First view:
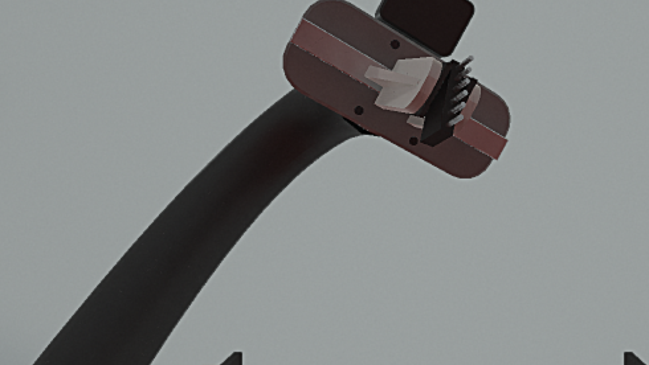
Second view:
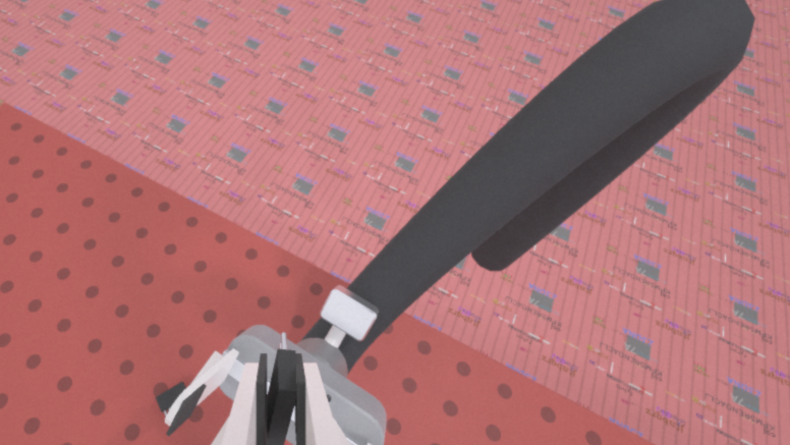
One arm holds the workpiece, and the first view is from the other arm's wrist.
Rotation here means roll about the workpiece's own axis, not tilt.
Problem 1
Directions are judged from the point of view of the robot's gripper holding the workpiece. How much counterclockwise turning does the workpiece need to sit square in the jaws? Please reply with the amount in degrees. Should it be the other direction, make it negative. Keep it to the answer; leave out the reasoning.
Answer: 10
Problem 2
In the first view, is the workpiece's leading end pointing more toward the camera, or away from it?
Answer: toward
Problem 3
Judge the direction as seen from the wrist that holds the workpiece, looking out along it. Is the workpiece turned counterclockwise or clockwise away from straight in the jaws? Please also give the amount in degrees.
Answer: clockwise, 10°
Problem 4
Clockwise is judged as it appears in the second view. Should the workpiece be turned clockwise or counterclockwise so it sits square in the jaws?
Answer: counterclockwise
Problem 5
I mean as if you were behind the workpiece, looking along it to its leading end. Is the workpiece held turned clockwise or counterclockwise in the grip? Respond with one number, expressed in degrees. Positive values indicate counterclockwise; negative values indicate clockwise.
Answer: -10
